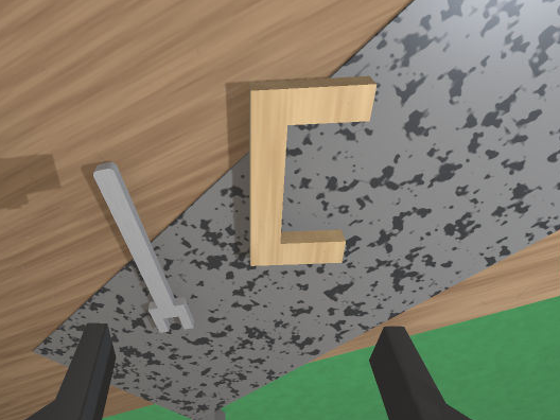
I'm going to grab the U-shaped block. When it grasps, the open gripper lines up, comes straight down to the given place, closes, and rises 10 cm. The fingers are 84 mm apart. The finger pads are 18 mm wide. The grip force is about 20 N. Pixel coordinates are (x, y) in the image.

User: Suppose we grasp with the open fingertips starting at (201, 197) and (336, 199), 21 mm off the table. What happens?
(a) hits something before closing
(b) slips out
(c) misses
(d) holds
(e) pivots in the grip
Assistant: c
